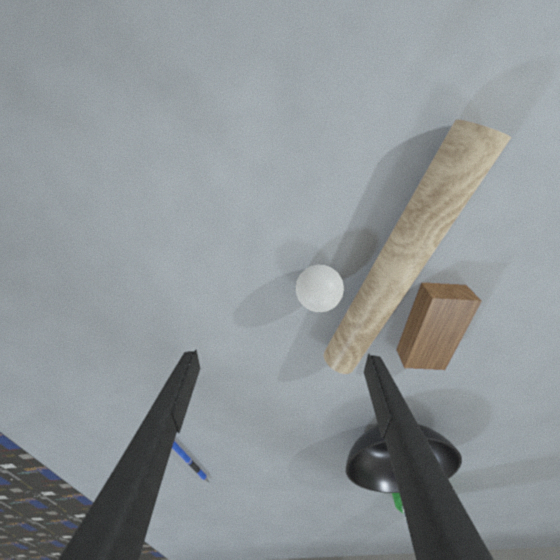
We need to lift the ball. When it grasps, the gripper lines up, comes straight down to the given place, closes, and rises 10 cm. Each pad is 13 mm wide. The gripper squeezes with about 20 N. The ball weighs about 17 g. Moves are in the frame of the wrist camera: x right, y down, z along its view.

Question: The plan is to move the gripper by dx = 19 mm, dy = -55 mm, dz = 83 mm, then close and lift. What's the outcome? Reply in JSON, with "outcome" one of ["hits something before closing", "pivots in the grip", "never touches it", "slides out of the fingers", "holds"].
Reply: {"outcome": "never touches it"}

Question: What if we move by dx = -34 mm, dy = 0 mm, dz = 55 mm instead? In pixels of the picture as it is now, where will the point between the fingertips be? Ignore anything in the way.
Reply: (229, 336)

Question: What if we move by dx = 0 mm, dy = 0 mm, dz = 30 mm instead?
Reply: (280, 345)

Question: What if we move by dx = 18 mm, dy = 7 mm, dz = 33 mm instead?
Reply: (313, 356)

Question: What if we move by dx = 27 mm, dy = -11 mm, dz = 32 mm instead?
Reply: (328, 325)
